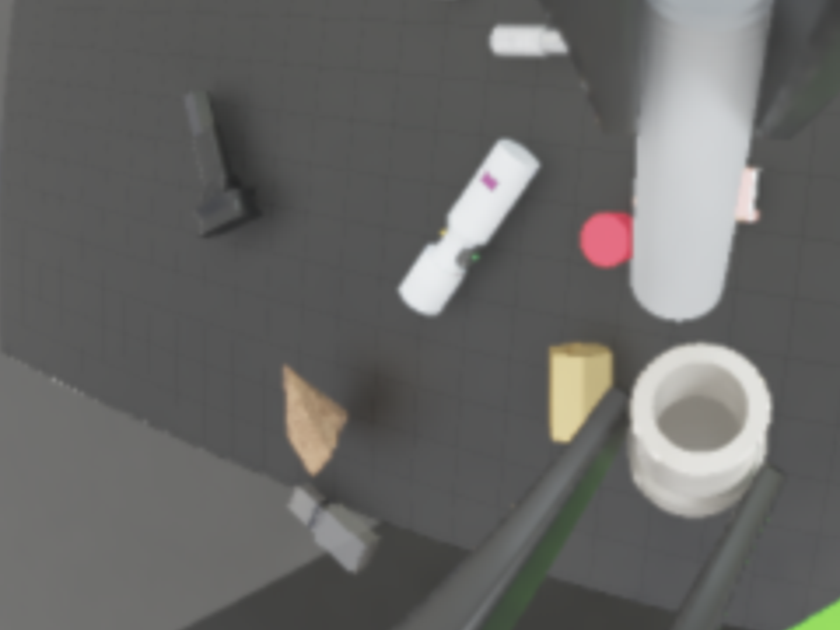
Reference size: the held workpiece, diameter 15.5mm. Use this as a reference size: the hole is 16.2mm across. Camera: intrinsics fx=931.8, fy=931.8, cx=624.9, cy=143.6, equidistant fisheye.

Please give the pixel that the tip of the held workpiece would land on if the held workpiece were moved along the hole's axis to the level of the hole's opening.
(676, 292)

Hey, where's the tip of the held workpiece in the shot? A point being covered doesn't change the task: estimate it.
(676, 284)

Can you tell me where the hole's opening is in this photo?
(700, 406)

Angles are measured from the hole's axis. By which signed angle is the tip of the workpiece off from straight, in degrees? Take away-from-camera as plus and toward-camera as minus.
-8°

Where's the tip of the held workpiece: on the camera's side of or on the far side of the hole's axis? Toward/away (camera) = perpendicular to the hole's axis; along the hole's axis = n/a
far side

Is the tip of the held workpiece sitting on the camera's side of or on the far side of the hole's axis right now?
far side

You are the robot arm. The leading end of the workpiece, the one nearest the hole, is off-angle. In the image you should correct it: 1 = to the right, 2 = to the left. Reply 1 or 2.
1

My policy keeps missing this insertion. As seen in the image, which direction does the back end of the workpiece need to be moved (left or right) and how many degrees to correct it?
Left, 2 degrees

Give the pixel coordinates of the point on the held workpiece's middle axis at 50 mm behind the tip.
(700, 76)

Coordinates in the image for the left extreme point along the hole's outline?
(652, 403)

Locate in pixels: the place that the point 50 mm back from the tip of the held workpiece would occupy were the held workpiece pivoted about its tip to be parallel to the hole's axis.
(680, 117)

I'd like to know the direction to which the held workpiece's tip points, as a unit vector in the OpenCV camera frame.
[-0.02, 0.65, 0.76]
